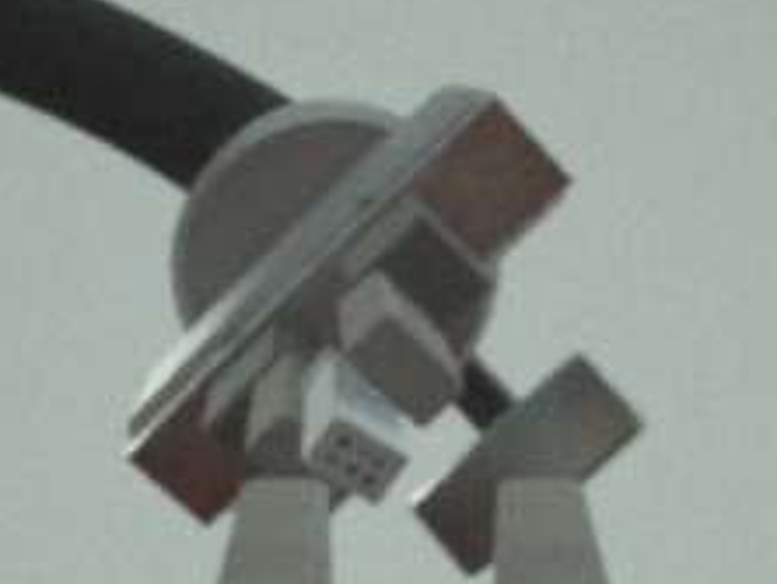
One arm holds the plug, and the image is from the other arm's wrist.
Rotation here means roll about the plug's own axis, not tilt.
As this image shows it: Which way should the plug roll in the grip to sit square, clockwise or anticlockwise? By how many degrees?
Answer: clockwise, 12 degrees
